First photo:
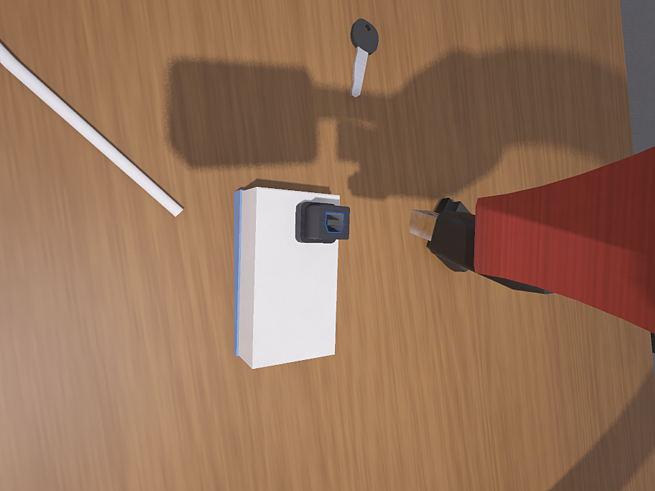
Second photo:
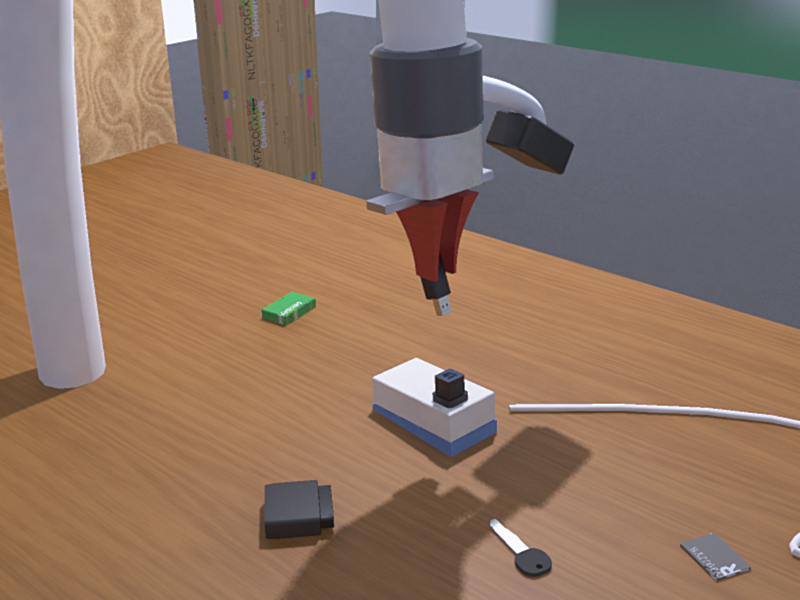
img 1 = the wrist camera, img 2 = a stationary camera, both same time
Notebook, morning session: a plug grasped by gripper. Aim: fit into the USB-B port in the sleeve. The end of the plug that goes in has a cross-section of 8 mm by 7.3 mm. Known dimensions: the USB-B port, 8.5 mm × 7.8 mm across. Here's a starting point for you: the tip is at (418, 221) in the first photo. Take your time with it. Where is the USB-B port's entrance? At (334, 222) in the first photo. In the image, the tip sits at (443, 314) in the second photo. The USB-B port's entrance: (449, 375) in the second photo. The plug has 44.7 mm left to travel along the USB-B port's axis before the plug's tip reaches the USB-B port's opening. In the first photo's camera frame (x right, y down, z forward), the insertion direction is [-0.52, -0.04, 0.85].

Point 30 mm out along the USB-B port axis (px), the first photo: (381, 221)
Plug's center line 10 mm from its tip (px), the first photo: (442, 230)
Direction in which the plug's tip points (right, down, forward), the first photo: [-0.51, -0.32, 0.80]
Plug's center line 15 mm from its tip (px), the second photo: (437, 292)
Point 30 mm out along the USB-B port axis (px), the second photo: (447, 333)
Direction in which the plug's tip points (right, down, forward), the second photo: [0.26, 0.95, 0.19]
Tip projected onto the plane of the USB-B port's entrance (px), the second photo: (446, 376)
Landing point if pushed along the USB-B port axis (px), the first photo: (340, 223)
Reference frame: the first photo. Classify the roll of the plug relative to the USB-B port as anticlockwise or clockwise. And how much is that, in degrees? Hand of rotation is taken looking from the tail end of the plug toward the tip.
1 degree anticlockwise
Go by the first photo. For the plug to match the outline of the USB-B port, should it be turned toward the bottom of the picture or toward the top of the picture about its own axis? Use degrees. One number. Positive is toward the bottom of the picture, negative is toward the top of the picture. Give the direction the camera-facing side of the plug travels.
-1
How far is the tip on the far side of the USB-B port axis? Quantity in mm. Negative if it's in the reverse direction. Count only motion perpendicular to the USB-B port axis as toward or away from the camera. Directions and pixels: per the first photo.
2.7
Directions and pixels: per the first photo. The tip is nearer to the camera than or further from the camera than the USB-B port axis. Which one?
Further
